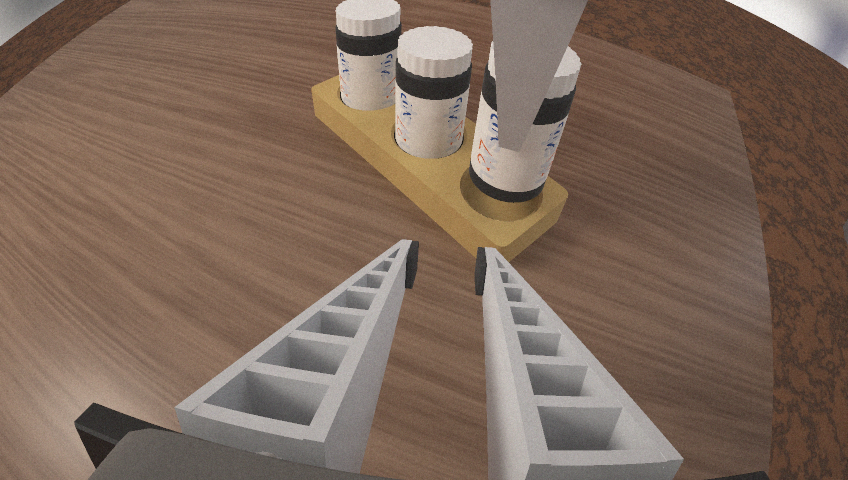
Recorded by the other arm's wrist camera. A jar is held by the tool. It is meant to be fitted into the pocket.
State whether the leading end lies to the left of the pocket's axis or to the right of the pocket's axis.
right
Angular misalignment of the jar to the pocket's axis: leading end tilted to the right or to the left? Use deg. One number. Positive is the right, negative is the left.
0.0
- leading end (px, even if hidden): (506, 176)
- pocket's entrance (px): (501, 188)
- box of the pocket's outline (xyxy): [463, 161, 539, 218]
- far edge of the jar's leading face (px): (512, 154)
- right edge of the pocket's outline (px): (539, 198)
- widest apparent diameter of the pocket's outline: 78 px
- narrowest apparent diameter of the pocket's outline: 55 px
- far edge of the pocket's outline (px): (508, 163)
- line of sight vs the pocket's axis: 44.9°
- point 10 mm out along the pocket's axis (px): (504, 177)
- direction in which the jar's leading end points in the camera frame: [-0.04, 0.59, 0.80]
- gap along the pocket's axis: 11.3 mm
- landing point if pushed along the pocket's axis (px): (503, 188)
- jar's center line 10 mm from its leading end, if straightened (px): (509, 163)
